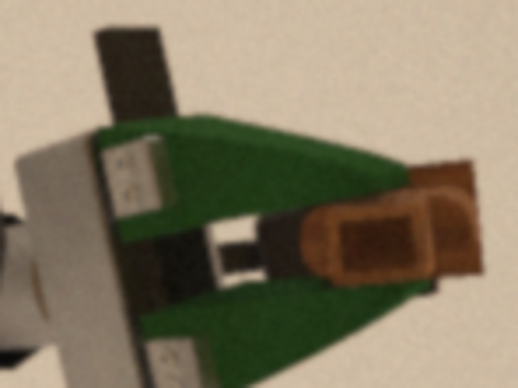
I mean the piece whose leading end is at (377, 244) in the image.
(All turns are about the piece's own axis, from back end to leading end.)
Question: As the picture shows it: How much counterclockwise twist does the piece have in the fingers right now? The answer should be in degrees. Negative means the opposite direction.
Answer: -6

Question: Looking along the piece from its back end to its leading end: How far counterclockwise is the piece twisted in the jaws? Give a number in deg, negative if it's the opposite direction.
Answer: 6
